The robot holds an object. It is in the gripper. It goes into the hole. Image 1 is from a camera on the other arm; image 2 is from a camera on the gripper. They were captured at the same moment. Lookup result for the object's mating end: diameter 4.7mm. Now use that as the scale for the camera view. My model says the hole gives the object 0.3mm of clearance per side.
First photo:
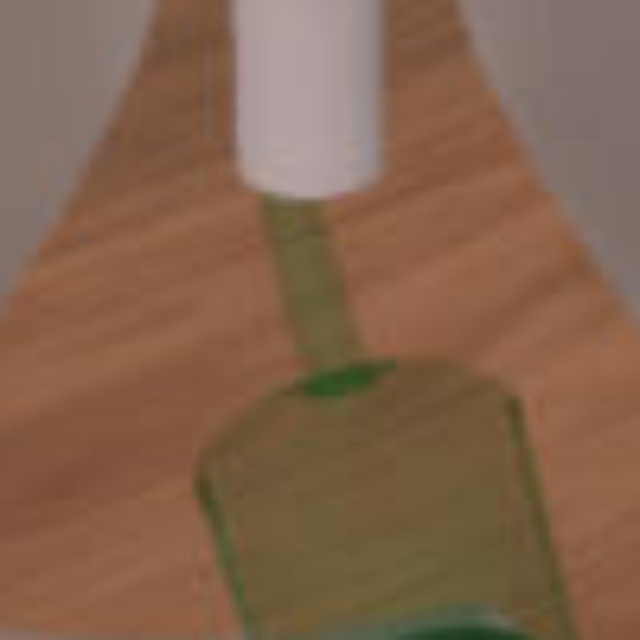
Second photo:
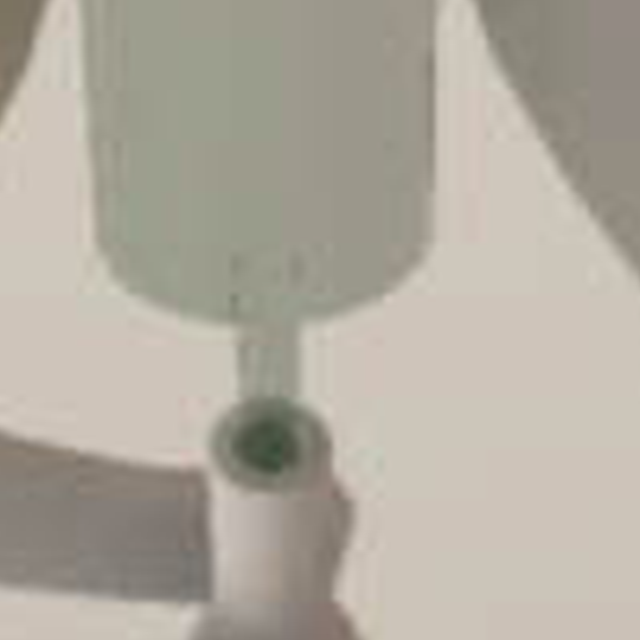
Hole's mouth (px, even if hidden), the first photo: (310, 166)
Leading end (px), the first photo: (283, 184)
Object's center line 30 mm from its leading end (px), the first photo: (385, 541)
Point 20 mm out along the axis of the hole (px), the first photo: (315, 423)
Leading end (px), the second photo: (269, 454)
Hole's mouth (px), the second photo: (269, 444)
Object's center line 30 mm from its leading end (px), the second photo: (261, 121)
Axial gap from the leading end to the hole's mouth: 1.2 mm
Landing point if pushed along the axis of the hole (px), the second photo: (270, 463)
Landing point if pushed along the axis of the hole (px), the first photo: (283, 167)

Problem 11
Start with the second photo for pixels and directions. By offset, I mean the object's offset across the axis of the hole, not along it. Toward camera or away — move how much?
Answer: 1.7 mm away from the camera.

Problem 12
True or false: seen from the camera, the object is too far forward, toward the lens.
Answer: True

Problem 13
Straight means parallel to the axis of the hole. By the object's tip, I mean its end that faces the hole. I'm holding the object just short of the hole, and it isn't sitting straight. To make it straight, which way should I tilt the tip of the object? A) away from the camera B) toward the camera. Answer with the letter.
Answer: A

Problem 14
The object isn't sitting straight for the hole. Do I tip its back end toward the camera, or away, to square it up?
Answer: Toward
